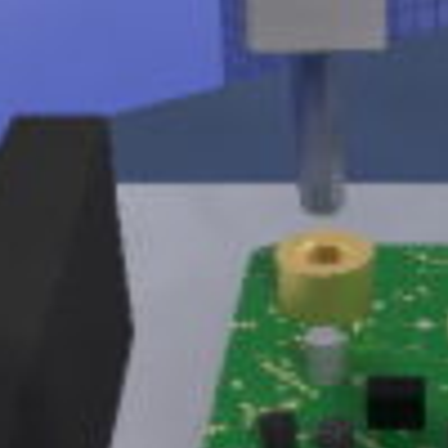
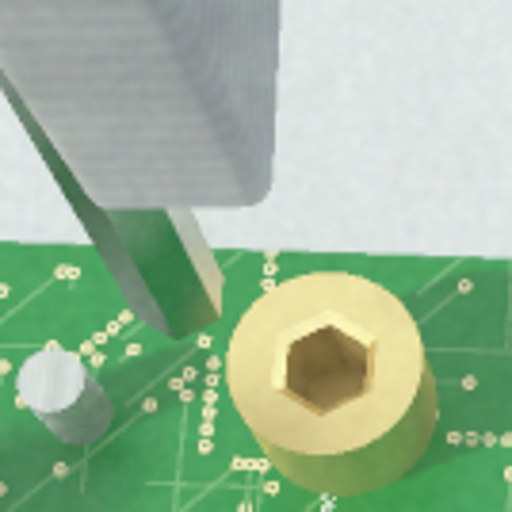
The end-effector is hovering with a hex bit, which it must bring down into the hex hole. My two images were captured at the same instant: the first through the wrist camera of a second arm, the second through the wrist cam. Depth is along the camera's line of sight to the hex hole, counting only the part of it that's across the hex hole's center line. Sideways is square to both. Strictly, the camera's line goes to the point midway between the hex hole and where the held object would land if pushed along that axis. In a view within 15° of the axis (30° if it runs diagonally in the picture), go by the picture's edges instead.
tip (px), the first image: [322, 209]
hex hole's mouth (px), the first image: [324, 251]
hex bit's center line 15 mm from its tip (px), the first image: [317, 119]
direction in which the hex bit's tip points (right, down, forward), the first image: [0.04, 0.92, 0.38]
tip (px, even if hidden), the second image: [182, 300]
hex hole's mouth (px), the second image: [324, 362]
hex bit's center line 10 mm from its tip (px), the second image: [144, 229]
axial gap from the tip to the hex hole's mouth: 11.6 mm
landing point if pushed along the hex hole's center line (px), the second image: [222, 367]
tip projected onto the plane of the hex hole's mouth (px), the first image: [325, 275]
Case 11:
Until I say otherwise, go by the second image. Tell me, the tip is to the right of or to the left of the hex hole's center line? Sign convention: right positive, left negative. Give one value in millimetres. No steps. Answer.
-7.4
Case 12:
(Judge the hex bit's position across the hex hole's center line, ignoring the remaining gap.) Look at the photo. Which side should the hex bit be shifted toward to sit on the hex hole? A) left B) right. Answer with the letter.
B
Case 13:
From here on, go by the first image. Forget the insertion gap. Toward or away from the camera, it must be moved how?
Away from the camera
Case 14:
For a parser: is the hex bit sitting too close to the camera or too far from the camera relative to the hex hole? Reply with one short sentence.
It is too close to the camera.
